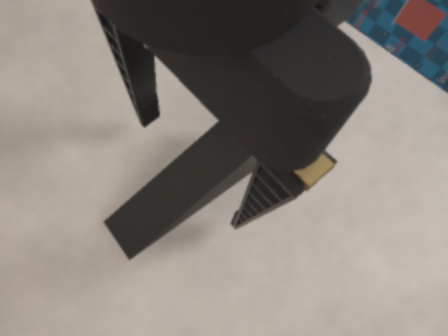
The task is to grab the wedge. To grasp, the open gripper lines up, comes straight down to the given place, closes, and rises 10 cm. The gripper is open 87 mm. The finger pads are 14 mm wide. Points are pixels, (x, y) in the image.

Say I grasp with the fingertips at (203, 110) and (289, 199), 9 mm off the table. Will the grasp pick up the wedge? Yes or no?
Yes
